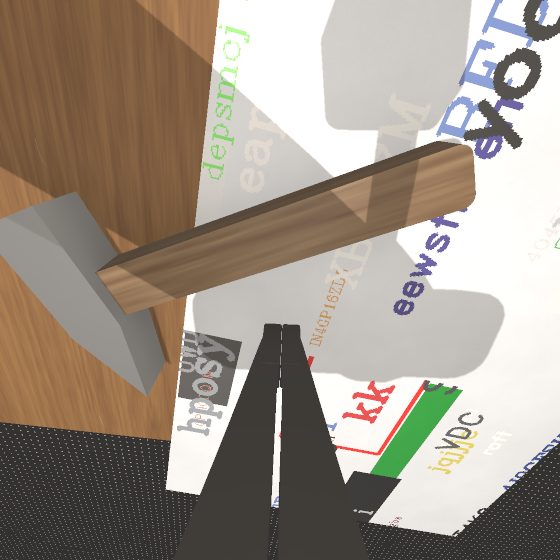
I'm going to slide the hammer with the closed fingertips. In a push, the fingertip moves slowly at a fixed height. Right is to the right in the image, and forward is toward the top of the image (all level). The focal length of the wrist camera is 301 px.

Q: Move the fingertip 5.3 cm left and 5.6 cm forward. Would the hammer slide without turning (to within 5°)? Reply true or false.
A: false
